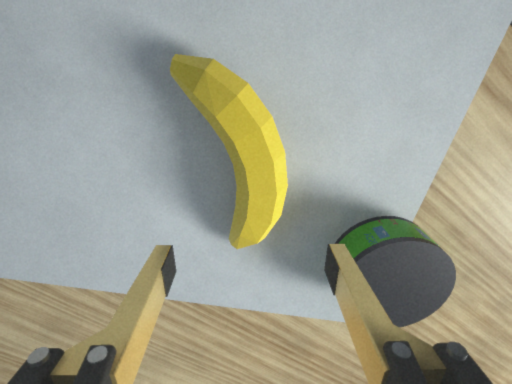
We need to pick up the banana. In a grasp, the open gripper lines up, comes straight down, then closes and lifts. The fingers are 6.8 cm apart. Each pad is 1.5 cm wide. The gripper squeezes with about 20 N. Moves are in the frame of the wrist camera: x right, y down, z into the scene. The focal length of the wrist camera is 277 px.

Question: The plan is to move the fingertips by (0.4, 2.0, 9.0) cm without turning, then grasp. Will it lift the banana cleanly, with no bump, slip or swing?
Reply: No.

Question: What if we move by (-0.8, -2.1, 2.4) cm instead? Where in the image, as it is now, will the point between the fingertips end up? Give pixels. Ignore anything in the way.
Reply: (237, 208)

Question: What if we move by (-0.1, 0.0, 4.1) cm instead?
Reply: (251, 241)

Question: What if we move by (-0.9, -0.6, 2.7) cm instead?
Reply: (235, 235)

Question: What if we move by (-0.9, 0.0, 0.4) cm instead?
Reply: (230, 256)
